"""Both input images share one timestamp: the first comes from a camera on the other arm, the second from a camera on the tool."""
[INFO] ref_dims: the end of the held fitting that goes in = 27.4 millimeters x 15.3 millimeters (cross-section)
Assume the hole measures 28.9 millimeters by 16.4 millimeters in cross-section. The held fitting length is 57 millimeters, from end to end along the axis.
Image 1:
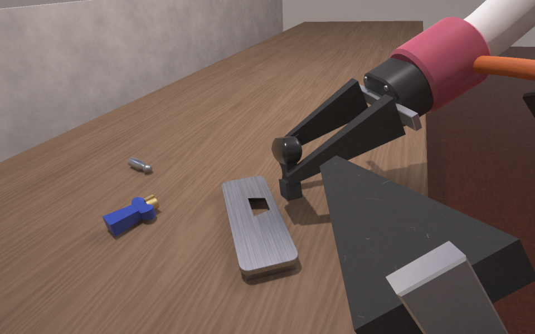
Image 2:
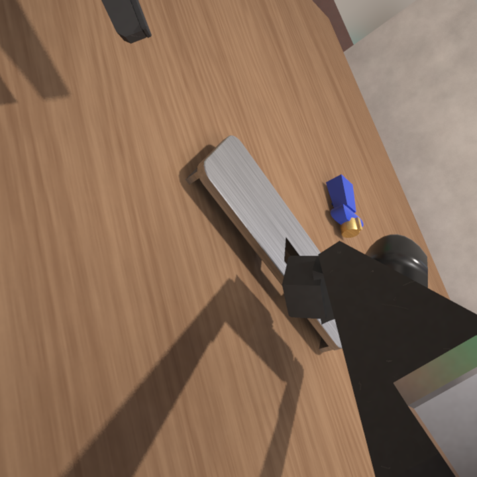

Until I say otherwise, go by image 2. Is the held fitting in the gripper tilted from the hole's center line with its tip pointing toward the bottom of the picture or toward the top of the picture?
up

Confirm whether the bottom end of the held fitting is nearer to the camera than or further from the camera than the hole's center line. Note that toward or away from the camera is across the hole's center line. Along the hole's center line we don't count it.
nearer

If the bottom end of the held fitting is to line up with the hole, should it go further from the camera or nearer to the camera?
further

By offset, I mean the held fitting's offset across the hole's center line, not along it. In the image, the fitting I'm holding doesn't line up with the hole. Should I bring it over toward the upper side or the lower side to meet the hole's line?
upper

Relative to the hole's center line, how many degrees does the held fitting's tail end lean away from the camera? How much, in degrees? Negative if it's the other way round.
12

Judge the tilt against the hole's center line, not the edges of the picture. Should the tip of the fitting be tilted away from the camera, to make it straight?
Yes
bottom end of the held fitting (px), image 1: (292, 196)
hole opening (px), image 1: (259, 205)
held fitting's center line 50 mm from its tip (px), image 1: (285, 144)
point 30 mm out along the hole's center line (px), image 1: (256, 179)
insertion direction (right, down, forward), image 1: [0.05, 0.85, 0.52]
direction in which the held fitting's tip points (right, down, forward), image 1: [0.13, 0.98, 0.13]
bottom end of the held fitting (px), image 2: (289, 290)
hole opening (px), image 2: (297, 265)
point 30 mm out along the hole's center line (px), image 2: (348, 244)
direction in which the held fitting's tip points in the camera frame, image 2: [-0.92, 0.02, 0.40]
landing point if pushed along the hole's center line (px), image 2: (277, 294)
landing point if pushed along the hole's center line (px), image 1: (292, 202)

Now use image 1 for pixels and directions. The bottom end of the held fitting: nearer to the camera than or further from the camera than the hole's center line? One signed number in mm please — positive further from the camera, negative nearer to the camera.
1

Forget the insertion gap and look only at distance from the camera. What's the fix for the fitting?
Move it toward the camera.
